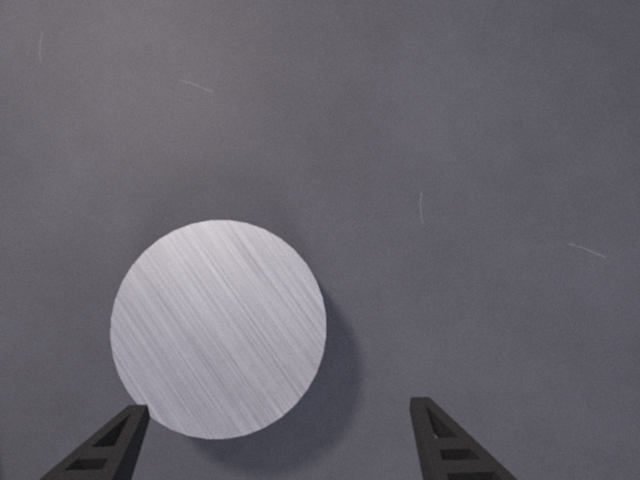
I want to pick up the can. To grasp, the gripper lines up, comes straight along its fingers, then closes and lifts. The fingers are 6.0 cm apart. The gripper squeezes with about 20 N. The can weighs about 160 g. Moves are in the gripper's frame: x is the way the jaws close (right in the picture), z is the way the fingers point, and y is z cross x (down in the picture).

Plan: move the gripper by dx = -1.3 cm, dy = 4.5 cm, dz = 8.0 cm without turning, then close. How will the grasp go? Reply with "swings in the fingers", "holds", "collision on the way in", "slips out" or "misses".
collision on the way in

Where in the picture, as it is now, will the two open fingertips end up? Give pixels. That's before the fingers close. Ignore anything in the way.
[194, 337] and [337, 333]

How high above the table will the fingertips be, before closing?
2.2 cm
